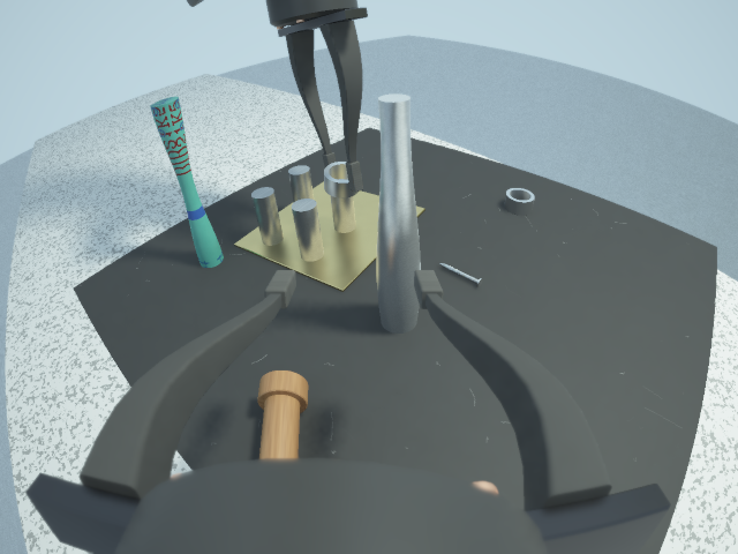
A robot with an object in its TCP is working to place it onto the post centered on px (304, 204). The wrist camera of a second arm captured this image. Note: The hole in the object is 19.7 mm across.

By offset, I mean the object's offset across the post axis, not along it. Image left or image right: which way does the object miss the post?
Image right
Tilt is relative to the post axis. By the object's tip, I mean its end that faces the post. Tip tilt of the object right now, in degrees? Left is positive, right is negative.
+5.6°
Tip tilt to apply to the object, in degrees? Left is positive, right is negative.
-5.6°
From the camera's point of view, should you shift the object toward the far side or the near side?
The near side
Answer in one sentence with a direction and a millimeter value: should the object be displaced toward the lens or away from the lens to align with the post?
It should be displaced 12.8 mm toward the lens.
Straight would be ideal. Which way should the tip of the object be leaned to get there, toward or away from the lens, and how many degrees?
Toward the lens, 10.9°
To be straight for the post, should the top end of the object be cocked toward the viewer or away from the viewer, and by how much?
Away from the viewer, 10.9°
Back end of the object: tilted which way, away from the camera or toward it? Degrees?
Toward the camera, 10.9°
